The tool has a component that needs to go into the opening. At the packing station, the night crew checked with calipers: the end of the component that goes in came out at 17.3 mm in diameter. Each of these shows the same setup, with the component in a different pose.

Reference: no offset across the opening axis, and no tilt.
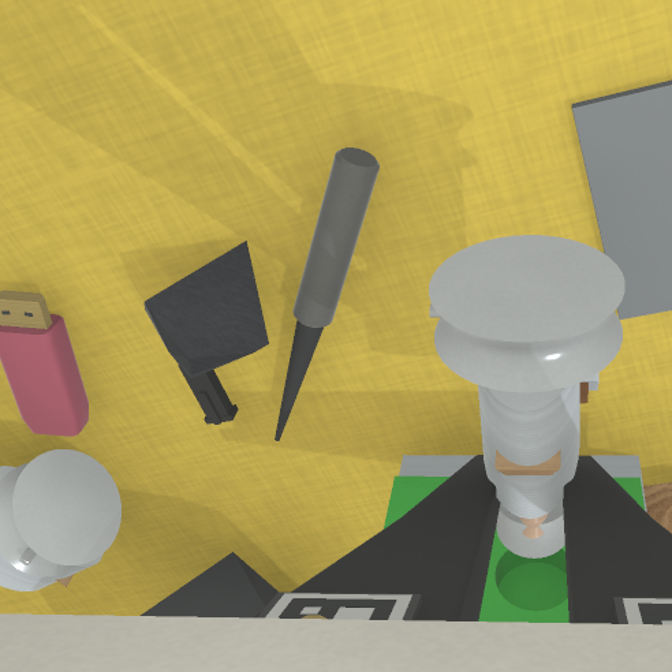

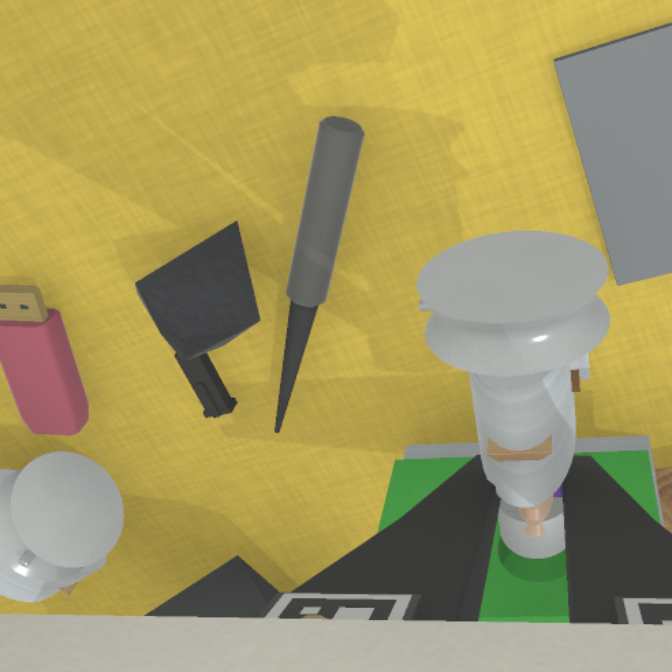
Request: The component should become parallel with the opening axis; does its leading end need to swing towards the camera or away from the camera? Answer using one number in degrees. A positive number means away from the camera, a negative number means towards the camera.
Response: 0
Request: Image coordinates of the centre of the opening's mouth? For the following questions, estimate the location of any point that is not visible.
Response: (540, 546)

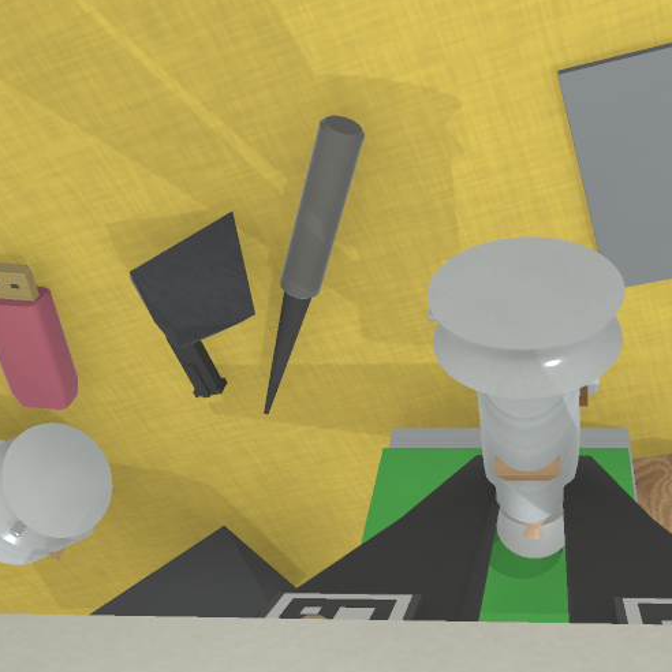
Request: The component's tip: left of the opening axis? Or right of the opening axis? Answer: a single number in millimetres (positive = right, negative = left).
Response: 3.0
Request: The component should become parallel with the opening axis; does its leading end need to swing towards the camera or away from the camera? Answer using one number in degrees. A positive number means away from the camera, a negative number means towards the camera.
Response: 0
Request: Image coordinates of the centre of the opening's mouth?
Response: (522, 543)

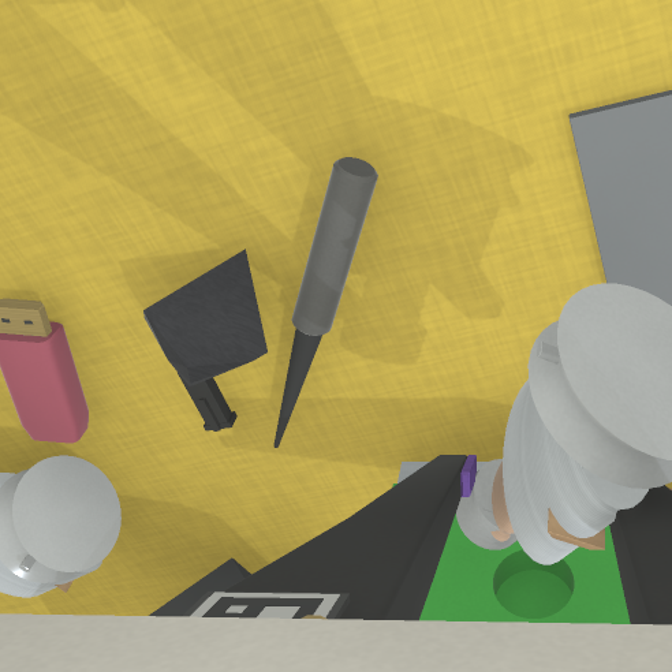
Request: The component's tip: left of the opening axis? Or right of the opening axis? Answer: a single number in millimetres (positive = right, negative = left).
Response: -9.8
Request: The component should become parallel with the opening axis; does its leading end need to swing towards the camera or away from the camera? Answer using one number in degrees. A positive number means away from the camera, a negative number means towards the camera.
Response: -18
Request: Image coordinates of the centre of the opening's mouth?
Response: (533, 582)

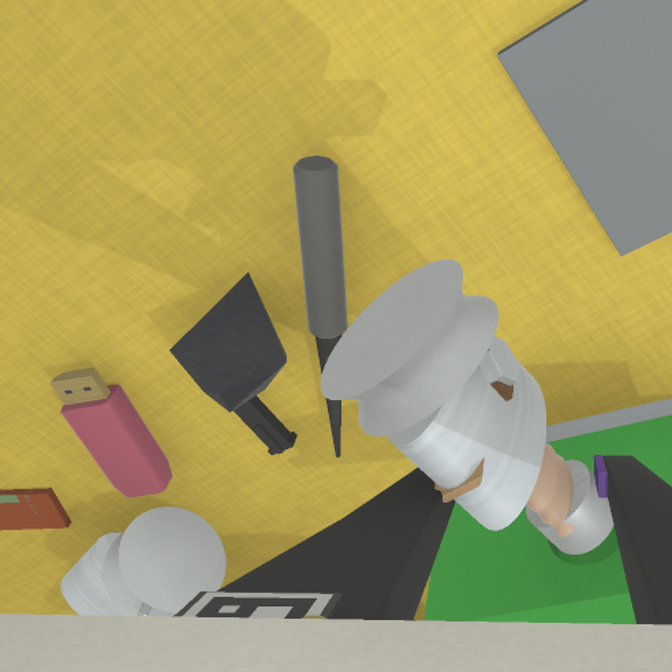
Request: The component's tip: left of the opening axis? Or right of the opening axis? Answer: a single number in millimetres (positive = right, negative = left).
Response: 0.4
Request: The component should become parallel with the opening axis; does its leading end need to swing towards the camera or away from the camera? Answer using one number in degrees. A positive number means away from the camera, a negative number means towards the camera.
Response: 5
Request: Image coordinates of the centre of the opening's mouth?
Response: (587, 528)
